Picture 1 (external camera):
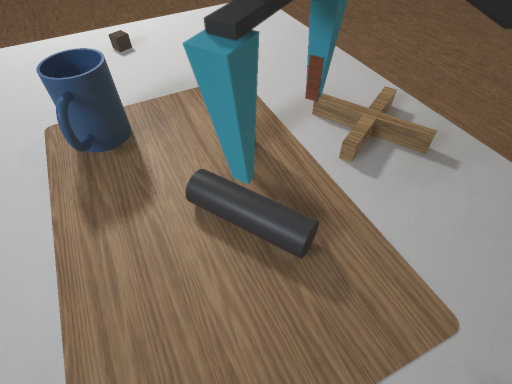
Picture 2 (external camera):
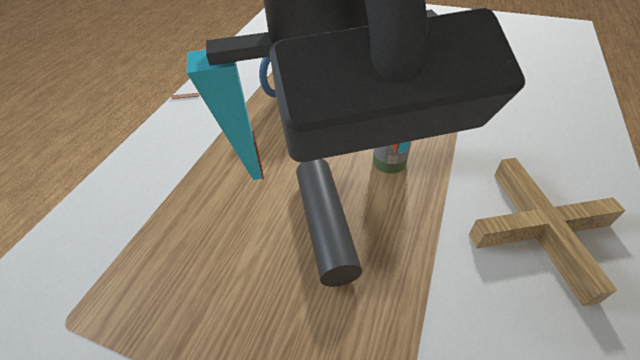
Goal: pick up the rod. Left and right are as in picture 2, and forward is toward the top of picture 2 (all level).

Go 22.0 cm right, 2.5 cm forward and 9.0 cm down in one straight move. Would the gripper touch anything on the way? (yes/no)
no
